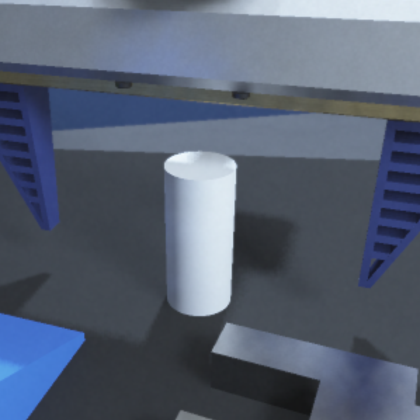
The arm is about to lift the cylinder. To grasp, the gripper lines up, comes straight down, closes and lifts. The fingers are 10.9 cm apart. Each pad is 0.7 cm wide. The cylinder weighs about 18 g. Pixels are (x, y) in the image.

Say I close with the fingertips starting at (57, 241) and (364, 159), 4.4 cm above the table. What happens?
A finger catches its edge, and pushes it aside.
